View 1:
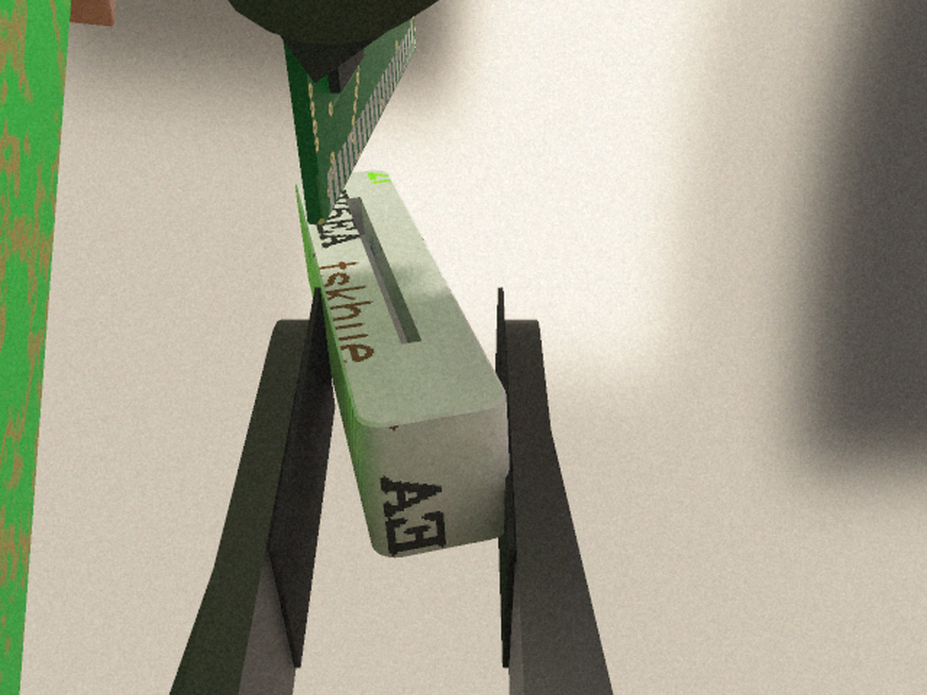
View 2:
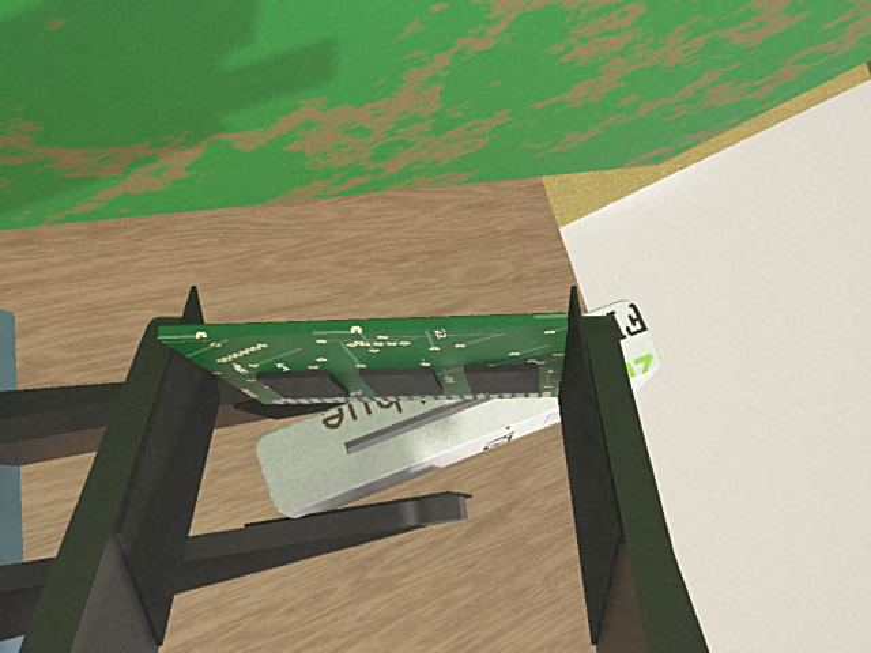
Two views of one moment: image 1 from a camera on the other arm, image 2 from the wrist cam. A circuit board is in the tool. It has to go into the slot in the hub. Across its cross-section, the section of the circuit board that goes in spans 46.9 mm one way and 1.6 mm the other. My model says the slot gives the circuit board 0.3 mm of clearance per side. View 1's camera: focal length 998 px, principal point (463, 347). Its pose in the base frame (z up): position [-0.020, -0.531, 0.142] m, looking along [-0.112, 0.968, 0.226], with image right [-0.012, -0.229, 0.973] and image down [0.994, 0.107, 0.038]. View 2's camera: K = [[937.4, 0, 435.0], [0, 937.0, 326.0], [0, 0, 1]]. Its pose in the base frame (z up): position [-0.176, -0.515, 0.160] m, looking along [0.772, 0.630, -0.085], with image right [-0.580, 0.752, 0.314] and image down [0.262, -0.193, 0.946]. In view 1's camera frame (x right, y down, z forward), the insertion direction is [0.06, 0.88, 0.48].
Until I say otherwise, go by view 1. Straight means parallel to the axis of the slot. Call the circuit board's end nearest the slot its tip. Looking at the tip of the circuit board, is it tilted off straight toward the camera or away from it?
Away
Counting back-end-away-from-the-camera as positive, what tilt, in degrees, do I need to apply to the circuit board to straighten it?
6.7 degrees
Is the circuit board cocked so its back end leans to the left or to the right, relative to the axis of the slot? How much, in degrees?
0.8 deg right
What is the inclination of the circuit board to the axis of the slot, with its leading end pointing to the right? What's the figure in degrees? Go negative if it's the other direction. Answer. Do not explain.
-0.8
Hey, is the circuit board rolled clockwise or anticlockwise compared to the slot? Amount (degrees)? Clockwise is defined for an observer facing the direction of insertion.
21.2 deg clockwise
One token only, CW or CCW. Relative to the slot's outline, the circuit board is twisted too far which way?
CW
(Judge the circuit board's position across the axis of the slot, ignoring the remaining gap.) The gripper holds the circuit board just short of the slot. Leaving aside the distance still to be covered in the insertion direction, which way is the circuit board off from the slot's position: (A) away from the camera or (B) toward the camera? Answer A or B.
B
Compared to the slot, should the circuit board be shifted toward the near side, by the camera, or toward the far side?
Toward the far side, 11 mm.
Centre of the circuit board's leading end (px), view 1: (371, 122)
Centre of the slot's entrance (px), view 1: (377, 258)
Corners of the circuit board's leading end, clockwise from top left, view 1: (402, 51), (415, 51), (326, 224), (309, 223)
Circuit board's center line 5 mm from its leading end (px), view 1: (367, 77)
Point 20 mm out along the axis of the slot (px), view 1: (360, 102)
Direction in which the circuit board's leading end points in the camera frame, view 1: [0.03, 0.82, 0.58]
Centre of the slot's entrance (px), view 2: (470, 401)
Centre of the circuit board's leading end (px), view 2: (409, 395)
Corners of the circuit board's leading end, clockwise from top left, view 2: (267, 394), (556, 387), (556, 397), (267, 404)
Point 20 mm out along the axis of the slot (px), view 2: (474, 374)
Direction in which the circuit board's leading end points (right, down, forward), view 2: [0.11, 0.25, 0.96]
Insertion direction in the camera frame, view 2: [0.00, 0.29, 0.96]
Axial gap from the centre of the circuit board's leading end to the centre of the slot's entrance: 21 mm
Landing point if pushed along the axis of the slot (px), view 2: (412, 421)
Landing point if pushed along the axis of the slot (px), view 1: (389, 294)
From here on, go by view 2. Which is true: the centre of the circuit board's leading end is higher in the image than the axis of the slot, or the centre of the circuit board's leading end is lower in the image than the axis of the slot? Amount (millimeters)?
4 mm lower
